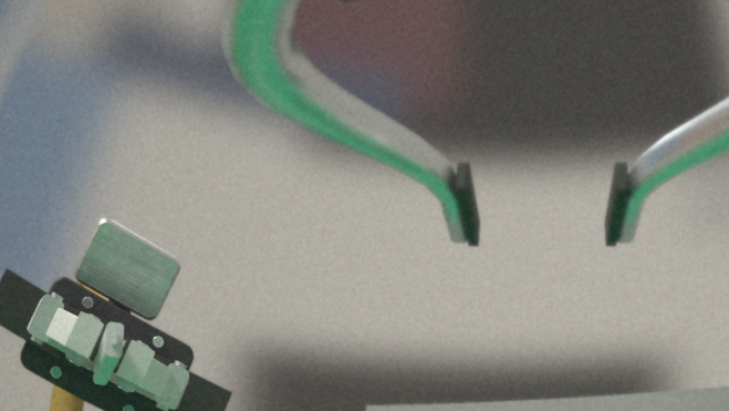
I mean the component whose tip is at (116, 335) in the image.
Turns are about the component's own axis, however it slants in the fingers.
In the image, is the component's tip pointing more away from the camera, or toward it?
toward
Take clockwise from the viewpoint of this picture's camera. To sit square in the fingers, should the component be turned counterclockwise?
no
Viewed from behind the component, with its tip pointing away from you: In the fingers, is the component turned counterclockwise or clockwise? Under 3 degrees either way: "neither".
clockwise
